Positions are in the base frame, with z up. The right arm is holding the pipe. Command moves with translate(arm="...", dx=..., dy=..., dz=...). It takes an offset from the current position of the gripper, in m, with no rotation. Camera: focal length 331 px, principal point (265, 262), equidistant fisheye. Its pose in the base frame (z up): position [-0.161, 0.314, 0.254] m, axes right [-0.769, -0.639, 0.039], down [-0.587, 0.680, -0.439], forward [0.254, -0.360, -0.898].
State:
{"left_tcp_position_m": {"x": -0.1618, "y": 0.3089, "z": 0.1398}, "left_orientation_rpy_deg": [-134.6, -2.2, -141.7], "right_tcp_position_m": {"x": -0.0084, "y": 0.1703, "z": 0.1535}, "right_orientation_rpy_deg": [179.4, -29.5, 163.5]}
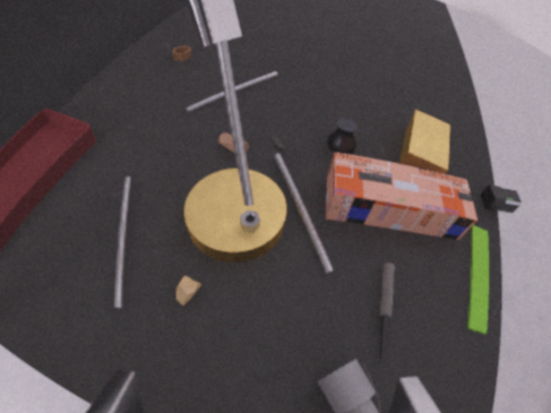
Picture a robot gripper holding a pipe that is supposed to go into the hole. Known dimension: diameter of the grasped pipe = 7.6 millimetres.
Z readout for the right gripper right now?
0.1535 m
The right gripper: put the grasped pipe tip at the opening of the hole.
translate(arm="right", dx=-0.0008, dy=-0.0002, dz=-0.0191)
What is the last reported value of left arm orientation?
[-134.6, -2.2, -141.7]
